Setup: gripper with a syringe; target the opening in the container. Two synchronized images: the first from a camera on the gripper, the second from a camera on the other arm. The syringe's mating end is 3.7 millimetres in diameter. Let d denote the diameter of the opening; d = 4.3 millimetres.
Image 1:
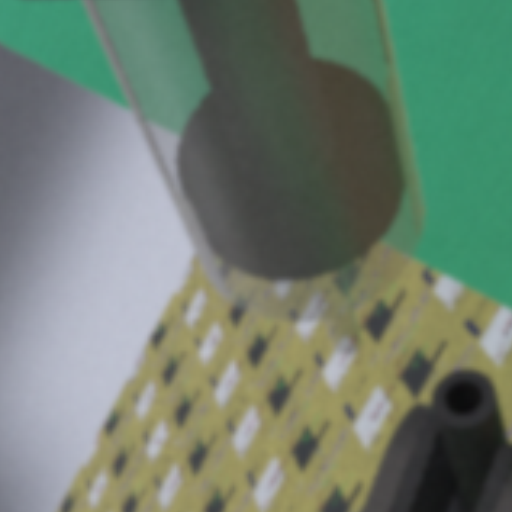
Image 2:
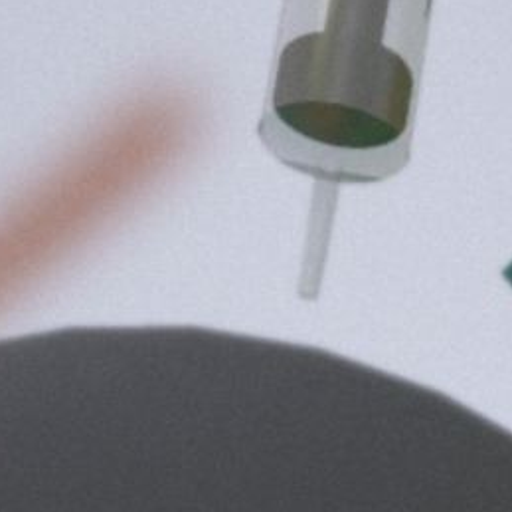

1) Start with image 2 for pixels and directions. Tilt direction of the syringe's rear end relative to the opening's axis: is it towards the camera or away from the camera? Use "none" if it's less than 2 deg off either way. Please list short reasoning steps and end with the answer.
Tip at (307, 296)
30 mm back along its center line: (342, 96)
If it were straight, that would be at (334, 93)
The difference has a component of 1.5 px away from the camera
At about 3.9 px/mm, that's 1.5 / 3.9 = 0.4 mm
Its rear end leans asin(0.4 / 30) = 1° that way, so its tip points towards the camera
Final answer: none
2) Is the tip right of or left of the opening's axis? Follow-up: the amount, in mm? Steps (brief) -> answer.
Tip at (307, 296), opening at (364, 415)
Gap along the axis ≈ 14.2 mm
Pushed straight in, it lands at (293, 399)
Its miss has a component of 72.7 px left
Scale that way ≈ 7.62 px/mm
Offset = 72.7 / 7.62 = 9.5 mm
Final answer: Left, 9.5 mm
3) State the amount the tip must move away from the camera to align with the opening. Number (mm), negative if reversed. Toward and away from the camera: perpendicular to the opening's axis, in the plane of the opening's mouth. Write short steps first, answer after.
Image 2: tip at (307, 296), opening at (364, 415)
Image 1: tip at (347, 342), opening at (463, 397)
Let g be the gap along the axis, d the offset away from image 2's camera, and s the offset to the right in image 2
s ≈ -9.5 mm
In image 2 it looks 14.7 mm out along the axis: 0.97 g - 0.24 d - 0.01 s = 14.7
In image 1 it looks 8.8 mm out along the axis: 0.48 g + 0.74 d - 0.48 s = 8.8
Solving: g = 14.2 mm, d = -3.5 mm
Final answer: 3.5
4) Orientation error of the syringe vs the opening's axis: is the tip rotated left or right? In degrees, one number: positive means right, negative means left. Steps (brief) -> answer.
Tip at (307, 296)
30 mm back along its center line: (342, 96)
If it were straight, that would be at (334, 93)
The difference has a component of 7.7 px right
At about 7.19 px/mm, that's 7.7 / 7.19 = 1.1 mm
Its rear end leans asin(1.1 / 30) = 2° that way, so its tip points left
Final answer: -2
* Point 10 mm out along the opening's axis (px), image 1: (451, 353)
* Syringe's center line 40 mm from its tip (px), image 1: (269, 98)
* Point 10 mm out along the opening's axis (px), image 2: (373, 344)
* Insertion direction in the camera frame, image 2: [-0.11, 0.97, -0.22]
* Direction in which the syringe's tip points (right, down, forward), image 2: [-0.14, 0.96, -0.24]
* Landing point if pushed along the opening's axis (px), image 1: (372, 405)
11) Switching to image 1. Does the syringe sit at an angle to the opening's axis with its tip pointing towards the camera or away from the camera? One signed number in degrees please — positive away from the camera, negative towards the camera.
1
